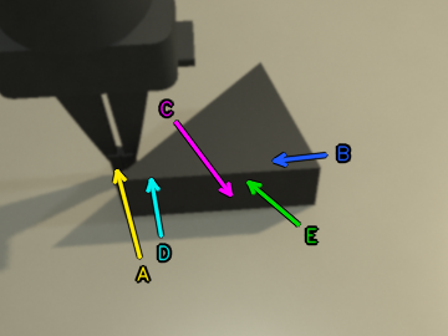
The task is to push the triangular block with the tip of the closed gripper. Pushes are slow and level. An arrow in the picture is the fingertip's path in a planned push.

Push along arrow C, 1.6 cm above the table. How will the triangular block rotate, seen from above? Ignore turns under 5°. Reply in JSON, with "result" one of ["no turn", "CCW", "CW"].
{"result": "CCW"}
